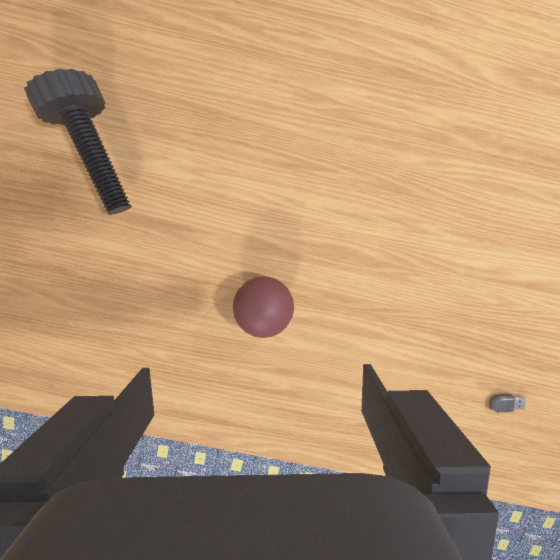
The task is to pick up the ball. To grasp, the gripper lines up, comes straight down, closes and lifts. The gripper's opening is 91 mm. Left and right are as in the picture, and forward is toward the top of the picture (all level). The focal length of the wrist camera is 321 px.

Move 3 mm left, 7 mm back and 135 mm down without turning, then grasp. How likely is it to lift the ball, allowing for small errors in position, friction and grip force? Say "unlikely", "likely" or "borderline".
likely

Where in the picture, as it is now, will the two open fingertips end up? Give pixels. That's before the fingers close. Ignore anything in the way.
(209, 312) and (316, 310)

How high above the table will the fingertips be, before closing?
28 mm
